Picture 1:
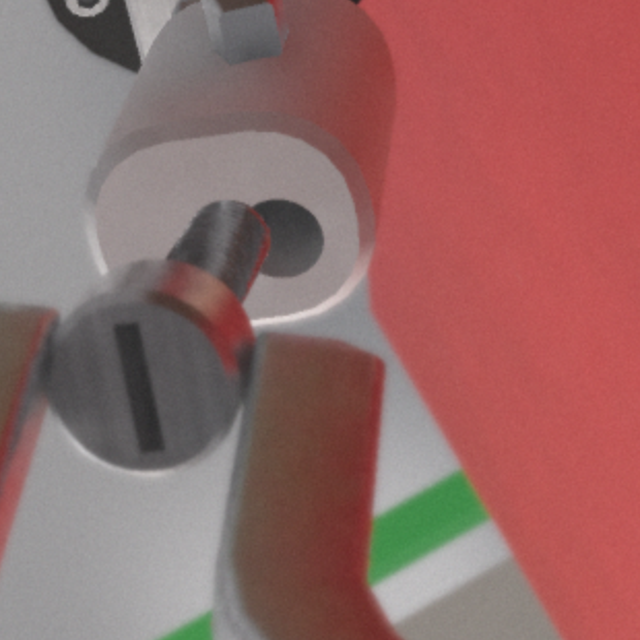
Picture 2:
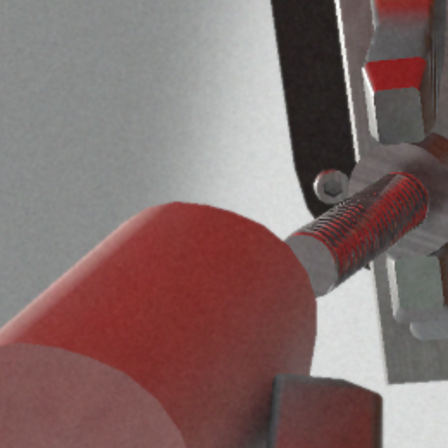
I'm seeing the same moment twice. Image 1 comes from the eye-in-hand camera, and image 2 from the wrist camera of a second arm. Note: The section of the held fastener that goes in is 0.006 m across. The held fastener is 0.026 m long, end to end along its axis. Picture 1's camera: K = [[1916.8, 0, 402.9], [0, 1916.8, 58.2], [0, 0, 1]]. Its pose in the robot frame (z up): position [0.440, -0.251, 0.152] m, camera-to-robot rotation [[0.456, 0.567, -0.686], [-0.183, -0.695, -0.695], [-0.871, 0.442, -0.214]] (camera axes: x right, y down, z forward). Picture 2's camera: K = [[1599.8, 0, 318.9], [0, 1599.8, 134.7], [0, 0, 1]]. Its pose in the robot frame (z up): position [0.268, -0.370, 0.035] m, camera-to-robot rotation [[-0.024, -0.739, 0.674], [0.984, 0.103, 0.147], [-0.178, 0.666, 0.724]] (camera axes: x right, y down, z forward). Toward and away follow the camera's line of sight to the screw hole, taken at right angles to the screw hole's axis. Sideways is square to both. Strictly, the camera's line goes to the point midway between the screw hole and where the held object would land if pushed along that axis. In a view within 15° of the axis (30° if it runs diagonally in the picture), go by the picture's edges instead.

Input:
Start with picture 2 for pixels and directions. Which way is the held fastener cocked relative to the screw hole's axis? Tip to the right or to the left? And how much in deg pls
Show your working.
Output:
Tip at [306, 265]
20 mm back along its center line: [399, 202]
If it were straight, that would be at [367, 189]
The difference has a component of 33.1 px to the right
At about 10.58 px/mm, that's 33.1 / 10.58 = 3.1 mm
Its tail end leans asin(3.1 / 20) = 9° that way, so its tip points to the left
So: 9° left
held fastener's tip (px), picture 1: [229, 238]
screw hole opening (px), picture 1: [279, 239]
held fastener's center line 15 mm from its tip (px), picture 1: [182, 316]
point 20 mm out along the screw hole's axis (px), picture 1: [243, 382]
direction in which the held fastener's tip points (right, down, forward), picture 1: [0.11, -0.23, 0.97]
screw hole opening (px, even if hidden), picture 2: [197, 284]
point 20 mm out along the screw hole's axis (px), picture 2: [276, 200]
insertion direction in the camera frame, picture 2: [-0.28, 0.29, -0.91]
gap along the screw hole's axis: 10.6 mm
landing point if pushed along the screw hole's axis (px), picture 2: [266, 315]
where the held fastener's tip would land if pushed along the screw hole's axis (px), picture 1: [250, 171]

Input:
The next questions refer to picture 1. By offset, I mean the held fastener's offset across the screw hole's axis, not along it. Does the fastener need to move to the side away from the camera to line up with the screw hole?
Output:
Yes

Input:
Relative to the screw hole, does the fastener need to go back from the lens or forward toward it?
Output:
Back from the lens, 4.9 mm.
